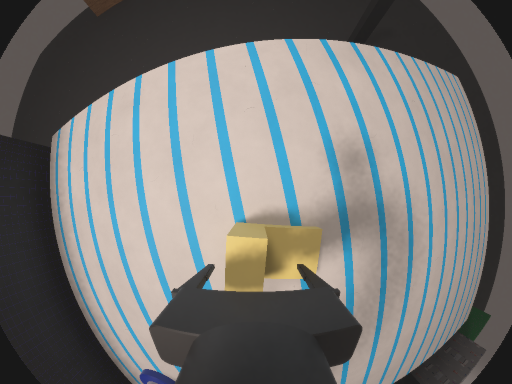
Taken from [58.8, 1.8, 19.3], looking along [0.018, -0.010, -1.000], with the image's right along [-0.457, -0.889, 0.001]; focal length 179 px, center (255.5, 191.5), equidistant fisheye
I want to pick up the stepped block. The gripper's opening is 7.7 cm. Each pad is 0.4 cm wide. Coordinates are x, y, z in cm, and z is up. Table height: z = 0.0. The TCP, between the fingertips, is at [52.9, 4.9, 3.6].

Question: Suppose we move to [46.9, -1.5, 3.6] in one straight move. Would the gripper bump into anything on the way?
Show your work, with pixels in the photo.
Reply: Path of the gripper's tip: [255, 267] to [337, 282]
Height above the table: 3.6 cm to 3.6 cm
After 1.6 cm, a finger hits the stepped block at [226, 287].
Answer: Yes.
